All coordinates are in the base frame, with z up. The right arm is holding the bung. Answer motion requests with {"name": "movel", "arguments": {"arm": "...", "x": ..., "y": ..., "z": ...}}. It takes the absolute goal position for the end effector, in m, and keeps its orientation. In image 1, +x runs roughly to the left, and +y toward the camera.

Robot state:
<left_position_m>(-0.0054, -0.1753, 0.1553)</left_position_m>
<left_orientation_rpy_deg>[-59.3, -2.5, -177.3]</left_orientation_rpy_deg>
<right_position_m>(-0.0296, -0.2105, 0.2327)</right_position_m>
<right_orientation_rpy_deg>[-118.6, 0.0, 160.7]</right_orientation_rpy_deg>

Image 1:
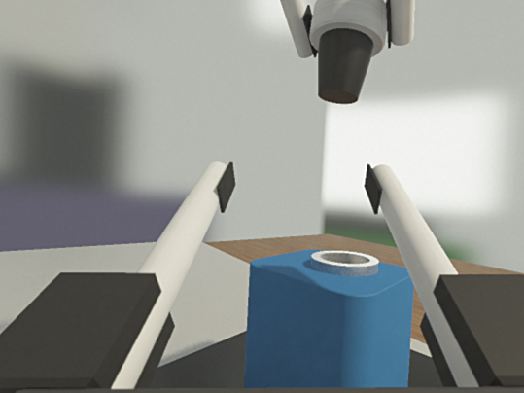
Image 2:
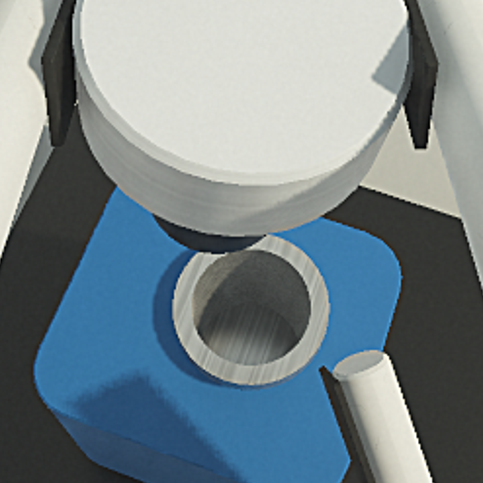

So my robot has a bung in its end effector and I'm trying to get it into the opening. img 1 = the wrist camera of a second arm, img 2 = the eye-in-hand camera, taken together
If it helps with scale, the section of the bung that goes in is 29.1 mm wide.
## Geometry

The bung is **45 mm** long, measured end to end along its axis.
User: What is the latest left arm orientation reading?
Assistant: [-59.3, -2.5, -177.3]
